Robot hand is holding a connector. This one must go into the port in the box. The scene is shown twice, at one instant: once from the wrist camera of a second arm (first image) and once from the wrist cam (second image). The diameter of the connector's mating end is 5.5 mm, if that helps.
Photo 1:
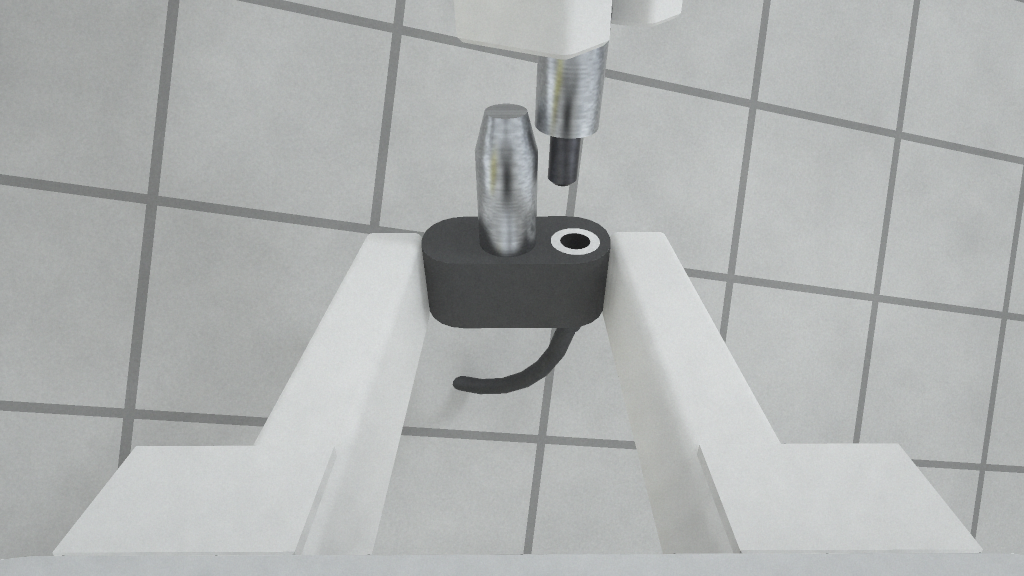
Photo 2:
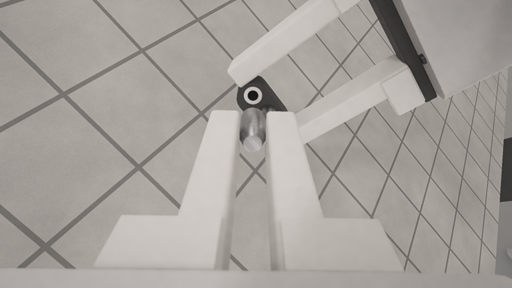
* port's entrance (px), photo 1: [575, 241]
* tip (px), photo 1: [562, 181]
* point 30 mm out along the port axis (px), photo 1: [586, 87]
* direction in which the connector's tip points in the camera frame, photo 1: [-0.02, 0.77, 0.63]
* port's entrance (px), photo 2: [252, 95]
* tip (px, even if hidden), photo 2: [252, 110]
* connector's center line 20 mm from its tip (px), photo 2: [252, 126]
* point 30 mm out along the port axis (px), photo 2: [252, 118]
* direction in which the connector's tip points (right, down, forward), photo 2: [-0.01, -0.46, 0.89]
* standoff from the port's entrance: 1.18 cm
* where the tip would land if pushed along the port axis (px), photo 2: [253, 102]
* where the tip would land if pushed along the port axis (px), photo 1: [559, 235]
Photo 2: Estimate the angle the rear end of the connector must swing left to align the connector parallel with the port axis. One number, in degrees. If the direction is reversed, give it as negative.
0
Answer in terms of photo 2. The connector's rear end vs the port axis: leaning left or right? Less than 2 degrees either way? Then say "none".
none
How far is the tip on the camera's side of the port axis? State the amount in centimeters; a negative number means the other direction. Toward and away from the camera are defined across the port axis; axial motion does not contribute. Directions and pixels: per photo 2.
-0.38
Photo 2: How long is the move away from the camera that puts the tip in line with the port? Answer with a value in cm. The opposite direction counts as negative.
-0.38
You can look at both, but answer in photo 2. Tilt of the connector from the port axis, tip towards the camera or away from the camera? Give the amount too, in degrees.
2 degrees away
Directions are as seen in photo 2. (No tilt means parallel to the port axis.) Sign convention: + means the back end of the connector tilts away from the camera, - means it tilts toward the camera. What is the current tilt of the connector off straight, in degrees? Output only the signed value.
-2
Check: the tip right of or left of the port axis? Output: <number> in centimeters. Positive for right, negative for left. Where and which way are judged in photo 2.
+0.01
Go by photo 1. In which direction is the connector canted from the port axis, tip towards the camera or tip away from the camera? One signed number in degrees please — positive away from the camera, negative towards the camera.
+1
